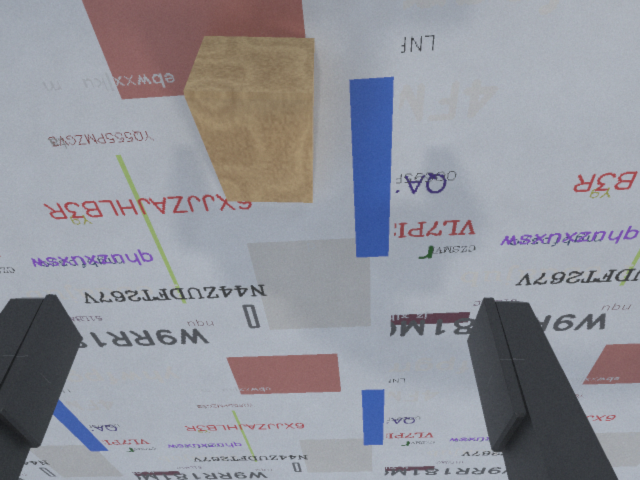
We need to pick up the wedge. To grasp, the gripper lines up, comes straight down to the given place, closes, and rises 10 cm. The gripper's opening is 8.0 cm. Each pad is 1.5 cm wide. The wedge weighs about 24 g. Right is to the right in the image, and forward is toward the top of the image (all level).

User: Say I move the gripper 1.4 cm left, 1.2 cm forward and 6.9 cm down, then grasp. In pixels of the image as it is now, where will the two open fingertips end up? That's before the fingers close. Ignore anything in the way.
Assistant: (90, 85) and (380, 86)

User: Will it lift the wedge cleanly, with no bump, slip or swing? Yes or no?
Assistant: Yes

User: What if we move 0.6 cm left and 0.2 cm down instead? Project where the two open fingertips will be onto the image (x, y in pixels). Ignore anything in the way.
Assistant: (43, 308) and (441, 310)

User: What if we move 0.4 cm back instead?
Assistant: (77, 326) and (469, 329)
